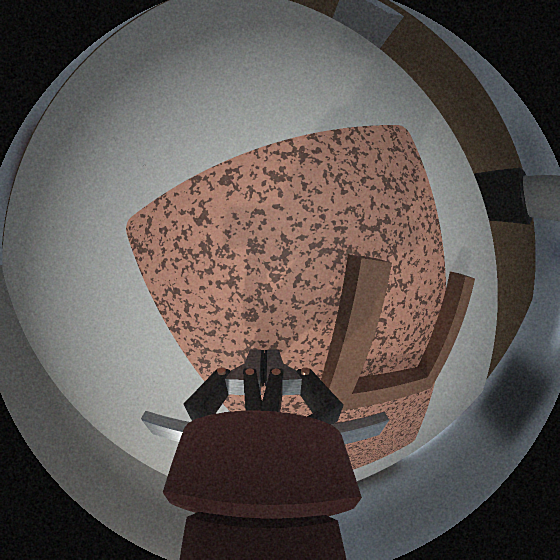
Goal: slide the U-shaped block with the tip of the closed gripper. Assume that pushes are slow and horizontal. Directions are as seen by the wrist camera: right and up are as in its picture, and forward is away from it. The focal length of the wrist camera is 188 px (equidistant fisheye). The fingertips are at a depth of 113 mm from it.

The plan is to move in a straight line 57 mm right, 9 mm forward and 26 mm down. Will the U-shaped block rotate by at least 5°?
Yes.
